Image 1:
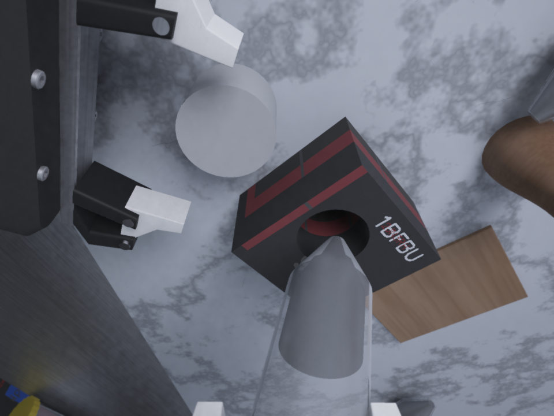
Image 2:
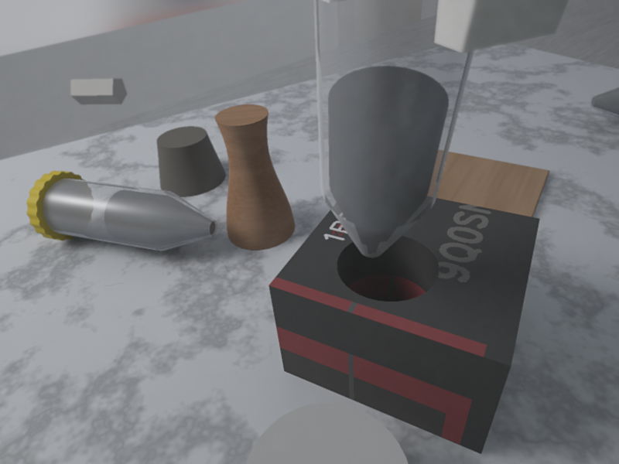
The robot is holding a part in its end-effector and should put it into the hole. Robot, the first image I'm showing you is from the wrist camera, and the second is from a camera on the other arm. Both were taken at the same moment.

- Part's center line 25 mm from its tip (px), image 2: (378, 186)
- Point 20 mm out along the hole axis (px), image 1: (338, 273)
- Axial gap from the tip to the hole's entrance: 9.0 mm
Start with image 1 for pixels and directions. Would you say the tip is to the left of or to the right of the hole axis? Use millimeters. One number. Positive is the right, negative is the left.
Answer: 1.0
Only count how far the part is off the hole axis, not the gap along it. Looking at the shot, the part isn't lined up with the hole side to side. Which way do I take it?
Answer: Left
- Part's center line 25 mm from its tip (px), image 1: (329, 289)
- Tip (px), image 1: (336, 243)
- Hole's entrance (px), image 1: (332, 238)
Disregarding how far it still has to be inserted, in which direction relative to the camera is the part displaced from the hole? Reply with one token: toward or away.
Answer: toward
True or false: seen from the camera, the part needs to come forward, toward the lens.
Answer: False
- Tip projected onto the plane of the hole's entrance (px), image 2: (371, 270)
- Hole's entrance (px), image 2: (387, 264)
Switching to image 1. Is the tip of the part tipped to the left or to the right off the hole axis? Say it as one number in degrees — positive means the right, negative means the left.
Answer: 12
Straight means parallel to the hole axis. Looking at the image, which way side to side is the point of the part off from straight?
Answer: Right
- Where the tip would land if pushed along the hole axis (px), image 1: (333, 228)
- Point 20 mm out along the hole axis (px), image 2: (389, 211)
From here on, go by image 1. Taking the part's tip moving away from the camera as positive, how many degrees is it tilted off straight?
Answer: 6°
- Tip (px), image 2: (371, 247)
